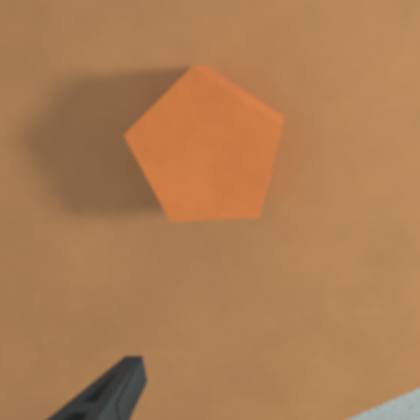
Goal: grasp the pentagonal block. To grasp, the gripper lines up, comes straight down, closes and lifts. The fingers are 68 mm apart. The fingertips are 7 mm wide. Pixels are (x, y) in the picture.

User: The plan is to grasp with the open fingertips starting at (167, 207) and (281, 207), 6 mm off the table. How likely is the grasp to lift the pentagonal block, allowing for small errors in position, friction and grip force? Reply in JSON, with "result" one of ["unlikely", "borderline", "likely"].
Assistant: {"result": "borderline"}
